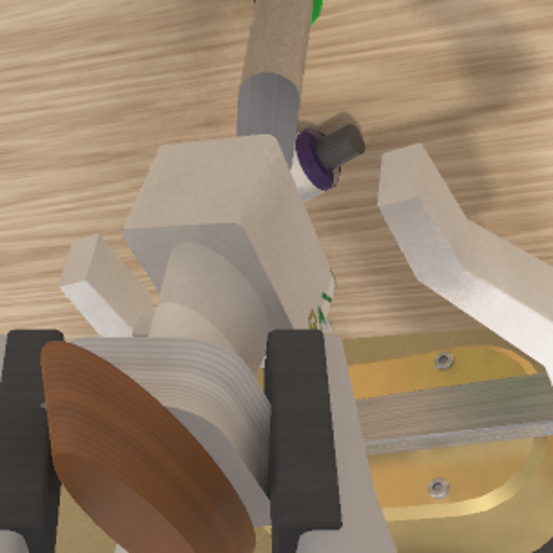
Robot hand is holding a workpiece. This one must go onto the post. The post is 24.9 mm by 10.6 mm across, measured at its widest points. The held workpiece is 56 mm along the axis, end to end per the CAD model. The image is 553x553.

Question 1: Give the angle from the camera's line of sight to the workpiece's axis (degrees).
50
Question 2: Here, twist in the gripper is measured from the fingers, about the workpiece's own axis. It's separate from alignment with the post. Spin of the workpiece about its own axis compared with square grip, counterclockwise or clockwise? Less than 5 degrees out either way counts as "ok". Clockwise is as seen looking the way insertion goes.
counterclockwise
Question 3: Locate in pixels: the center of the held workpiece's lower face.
[252, 219]
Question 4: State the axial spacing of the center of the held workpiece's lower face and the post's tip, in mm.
24.5
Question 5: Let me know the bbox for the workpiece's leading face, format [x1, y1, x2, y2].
[156, 131, 339, 288]
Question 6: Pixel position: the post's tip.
[266, 131]
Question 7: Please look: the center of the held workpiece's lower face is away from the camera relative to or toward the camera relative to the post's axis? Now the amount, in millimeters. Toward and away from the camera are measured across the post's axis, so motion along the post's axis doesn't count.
3.4 mm toward
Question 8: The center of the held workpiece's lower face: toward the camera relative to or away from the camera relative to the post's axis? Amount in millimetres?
3.4 mm toward
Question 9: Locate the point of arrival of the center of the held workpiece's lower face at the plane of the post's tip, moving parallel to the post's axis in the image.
[268, 115]
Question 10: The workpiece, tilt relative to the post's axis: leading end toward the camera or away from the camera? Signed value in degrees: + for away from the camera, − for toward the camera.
-3
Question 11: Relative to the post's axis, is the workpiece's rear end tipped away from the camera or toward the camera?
away
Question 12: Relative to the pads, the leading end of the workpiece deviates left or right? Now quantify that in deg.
18 degrees right
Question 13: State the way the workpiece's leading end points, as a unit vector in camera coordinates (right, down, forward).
[0.30, -0.83, 0.46]
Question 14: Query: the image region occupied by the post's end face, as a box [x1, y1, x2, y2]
[235, 72, 299, 182]
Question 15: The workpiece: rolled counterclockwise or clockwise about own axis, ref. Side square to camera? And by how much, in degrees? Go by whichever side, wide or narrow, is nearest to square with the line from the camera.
34 degrees counterclockwise
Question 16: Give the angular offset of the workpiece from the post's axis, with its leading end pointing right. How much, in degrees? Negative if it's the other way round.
9
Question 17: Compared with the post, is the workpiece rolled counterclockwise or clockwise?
counterclockwise
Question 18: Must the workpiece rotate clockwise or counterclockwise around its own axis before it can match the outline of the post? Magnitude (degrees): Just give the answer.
23 degrees clockwise
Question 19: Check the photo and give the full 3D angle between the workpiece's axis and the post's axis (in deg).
10
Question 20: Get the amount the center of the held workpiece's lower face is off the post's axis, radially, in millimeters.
3.4
